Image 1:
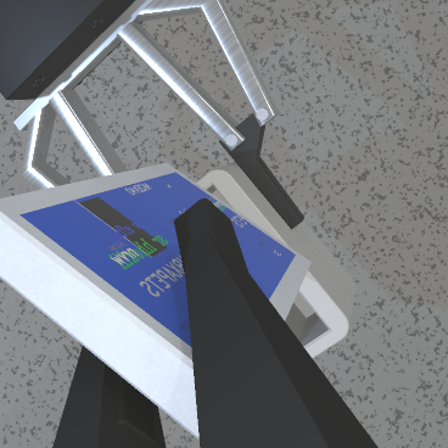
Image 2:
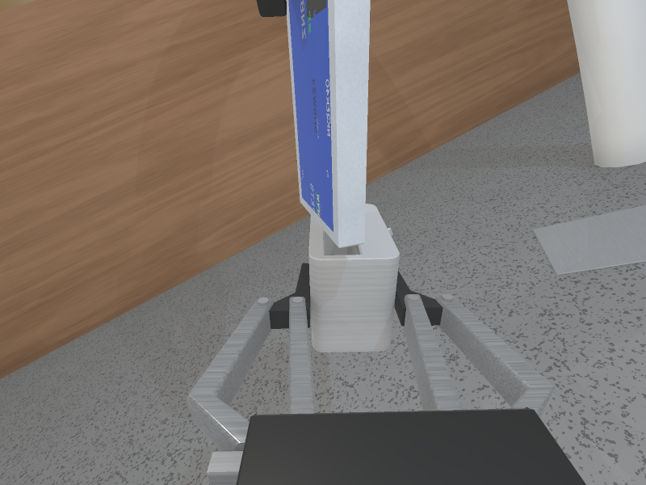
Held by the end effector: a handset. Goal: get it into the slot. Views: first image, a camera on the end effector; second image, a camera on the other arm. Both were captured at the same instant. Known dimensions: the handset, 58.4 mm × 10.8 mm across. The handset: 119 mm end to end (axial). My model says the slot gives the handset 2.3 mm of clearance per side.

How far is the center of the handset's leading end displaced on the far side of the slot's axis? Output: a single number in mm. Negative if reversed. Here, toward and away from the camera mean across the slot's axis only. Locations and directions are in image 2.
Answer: -17.8

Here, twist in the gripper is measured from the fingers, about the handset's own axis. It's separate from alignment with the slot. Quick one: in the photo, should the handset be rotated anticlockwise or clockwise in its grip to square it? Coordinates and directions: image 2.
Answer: It should be rotated clockwise in its grip.

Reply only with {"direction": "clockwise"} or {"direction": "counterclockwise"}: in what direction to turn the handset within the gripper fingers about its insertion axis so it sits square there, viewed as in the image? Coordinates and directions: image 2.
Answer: {"direction": "clockwise"}

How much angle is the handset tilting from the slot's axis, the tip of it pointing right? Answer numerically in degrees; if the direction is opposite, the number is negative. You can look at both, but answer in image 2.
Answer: 1

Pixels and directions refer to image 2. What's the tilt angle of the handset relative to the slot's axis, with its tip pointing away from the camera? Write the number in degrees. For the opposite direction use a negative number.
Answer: 0

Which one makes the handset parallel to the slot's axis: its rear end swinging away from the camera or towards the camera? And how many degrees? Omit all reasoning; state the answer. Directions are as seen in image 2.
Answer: 0°

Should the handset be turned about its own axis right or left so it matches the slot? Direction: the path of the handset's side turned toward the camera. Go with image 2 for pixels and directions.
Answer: Left

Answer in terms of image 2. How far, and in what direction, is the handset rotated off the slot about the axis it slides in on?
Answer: 17 degrees counterclockwise
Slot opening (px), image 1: (251, 268)
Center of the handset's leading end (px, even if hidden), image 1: (228, 223)
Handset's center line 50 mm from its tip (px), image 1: (190, 249)
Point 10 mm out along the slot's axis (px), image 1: (246, 275)
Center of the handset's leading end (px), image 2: (327, 220)
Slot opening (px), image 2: (338, 226)
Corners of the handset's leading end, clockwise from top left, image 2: (302, 203), (318, 201), (361, 244), (340, 248)
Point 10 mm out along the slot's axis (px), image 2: (339, 208)
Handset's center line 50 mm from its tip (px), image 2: (323, 103)
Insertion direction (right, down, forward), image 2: [0.01, 0.90, 0.43]
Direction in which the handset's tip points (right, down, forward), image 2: [0.04, 0.90, 0.44]
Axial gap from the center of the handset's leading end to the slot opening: 10.2 mm
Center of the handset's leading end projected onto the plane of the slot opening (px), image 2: (327, 240)
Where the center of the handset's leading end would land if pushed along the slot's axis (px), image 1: (234, 218)

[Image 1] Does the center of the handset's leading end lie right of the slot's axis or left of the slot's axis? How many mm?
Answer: Left, 6.4 mm

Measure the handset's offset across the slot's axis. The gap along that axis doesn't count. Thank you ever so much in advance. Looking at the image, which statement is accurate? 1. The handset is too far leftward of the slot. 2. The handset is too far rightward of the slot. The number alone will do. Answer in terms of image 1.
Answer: 1
